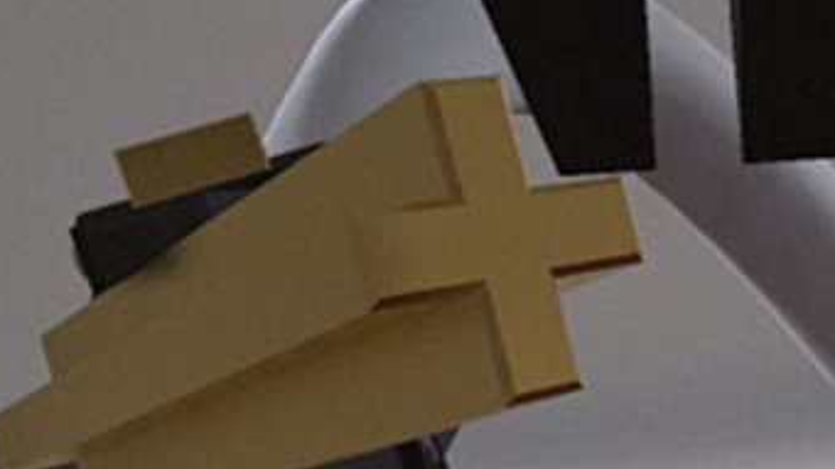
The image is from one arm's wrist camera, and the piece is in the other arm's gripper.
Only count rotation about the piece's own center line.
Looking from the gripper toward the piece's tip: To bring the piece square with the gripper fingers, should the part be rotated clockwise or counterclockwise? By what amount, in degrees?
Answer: Clockwise, 5.2°
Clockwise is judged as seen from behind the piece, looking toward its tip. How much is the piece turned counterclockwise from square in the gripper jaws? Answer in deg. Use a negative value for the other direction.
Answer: 5.2
